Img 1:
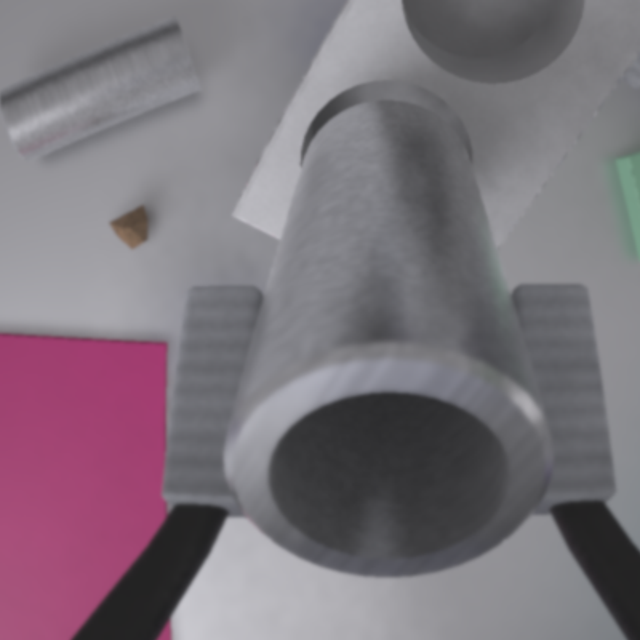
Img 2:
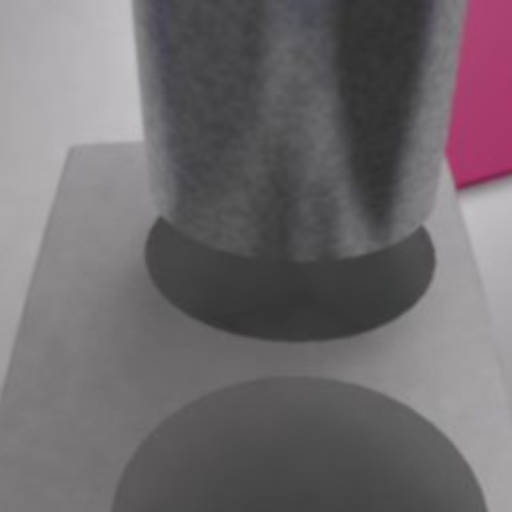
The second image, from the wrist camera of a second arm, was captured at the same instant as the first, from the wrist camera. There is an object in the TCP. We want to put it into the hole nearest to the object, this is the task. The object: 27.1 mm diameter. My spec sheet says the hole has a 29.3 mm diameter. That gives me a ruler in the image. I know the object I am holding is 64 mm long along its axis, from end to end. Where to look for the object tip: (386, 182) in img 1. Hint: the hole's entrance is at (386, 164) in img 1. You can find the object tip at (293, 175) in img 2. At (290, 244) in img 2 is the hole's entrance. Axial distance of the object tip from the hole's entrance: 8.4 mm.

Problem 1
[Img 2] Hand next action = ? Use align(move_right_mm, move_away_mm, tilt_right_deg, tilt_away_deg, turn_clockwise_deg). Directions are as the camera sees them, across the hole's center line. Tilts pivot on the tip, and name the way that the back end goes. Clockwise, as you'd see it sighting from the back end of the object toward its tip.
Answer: align(0.0, 0.0, 0, 0, 0)
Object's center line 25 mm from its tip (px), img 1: (387, 256)
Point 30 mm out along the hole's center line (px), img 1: (387, 244)
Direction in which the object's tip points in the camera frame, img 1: [-0.02, -0.53, 0.85]
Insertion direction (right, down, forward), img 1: [-0.02, -0.53, 0.85]
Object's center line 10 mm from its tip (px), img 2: (296, 82)
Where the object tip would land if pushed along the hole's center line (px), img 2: (290, 244)
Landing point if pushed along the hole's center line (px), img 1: (386, 164)

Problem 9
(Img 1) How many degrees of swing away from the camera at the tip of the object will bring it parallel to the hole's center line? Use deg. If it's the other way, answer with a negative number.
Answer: 0
